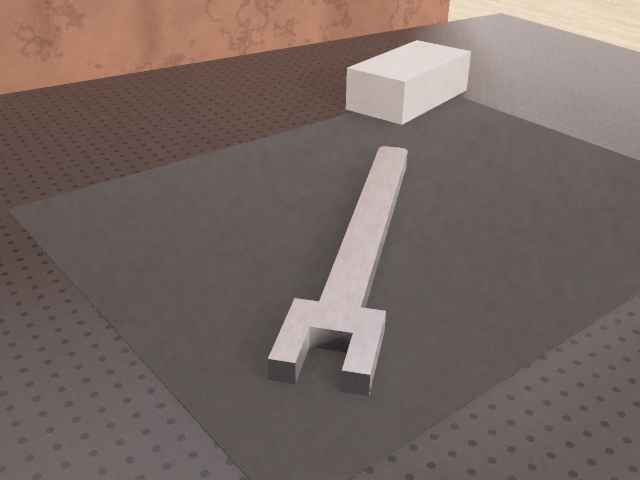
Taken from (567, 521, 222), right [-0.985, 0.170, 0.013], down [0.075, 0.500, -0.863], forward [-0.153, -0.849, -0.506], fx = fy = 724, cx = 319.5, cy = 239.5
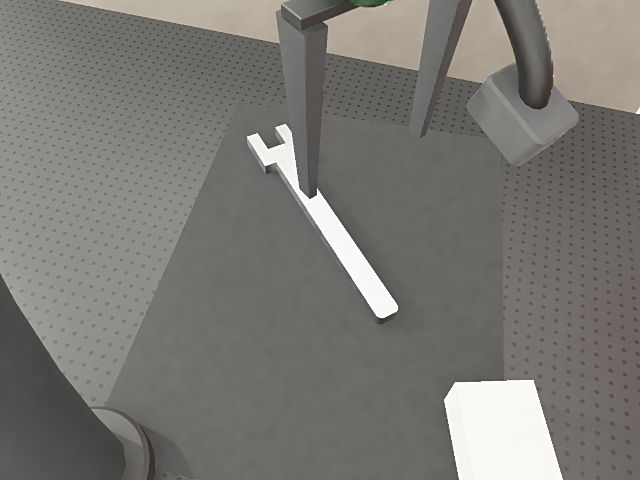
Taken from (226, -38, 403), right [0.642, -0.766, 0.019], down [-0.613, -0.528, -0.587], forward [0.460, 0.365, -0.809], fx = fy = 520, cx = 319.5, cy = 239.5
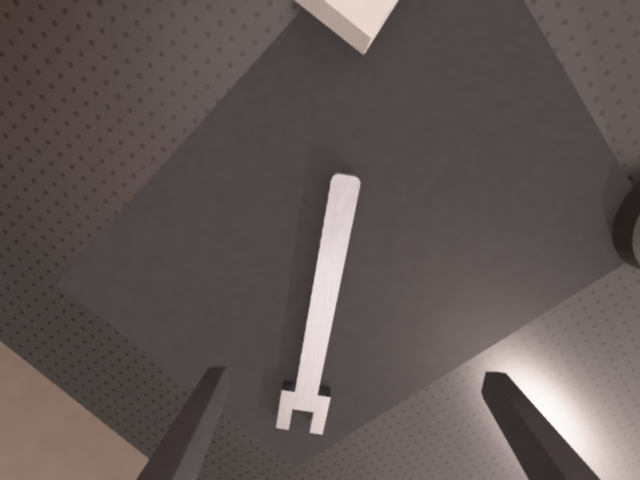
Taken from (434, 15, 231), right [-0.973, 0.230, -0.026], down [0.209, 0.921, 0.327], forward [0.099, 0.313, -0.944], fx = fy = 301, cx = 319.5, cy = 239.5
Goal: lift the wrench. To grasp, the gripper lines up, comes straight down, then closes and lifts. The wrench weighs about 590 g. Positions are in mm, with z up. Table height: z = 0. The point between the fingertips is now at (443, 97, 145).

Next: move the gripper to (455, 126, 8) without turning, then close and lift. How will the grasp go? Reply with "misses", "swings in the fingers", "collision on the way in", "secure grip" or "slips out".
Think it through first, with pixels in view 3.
Open fingertips: (277, 280) and (388, 281)
Their height above the table: 8 mm
Way in: clear.
The fingers overlap it by 5 mm from their tips.
Width at the pads: 23 mm
Once gripped, the pads press on it about 10° from head-on.
Weight: about 590 g
Center of mass: (317, 331), 52 mm horizontally from the middle of where it's gripped
That's more twist than the pads can resist.
Answer: swings in the fingers
